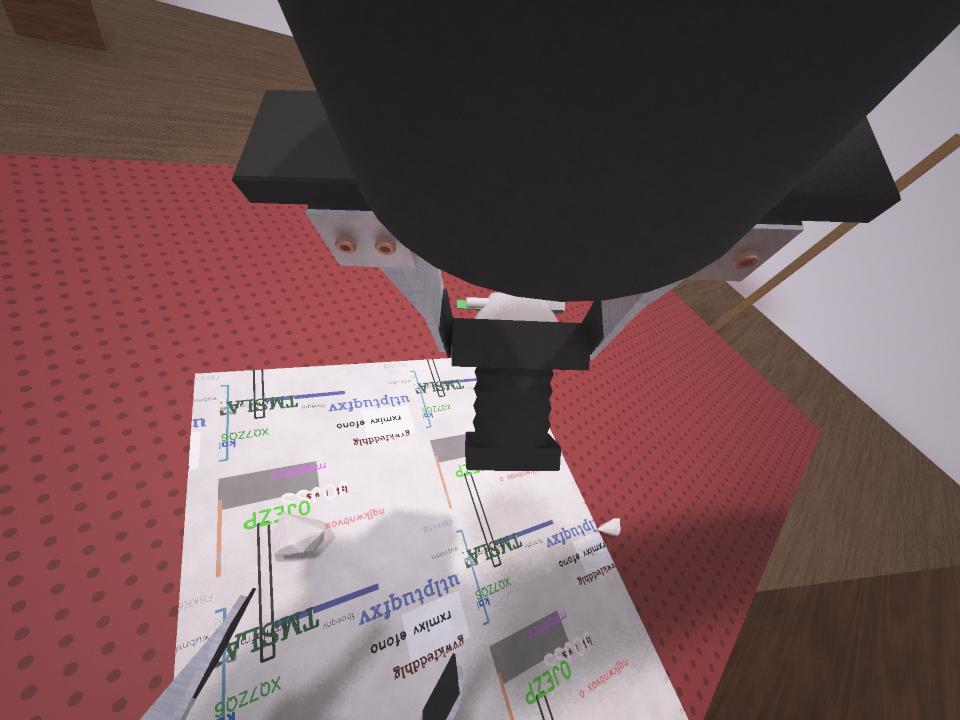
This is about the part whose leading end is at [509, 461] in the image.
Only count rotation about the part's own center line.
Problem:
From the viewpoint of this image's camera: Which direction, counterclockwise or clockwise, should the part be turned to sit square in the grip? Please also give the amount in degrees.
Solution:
Clockwise, 7°
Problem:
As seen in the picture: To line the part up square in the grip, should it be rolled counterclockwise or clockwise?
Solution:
Clockwise
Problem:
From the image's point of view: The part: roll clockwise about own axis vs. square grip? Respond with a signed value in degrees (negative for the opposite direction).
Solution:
-7
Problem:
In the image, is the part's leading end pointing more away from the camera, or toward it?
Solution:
Away
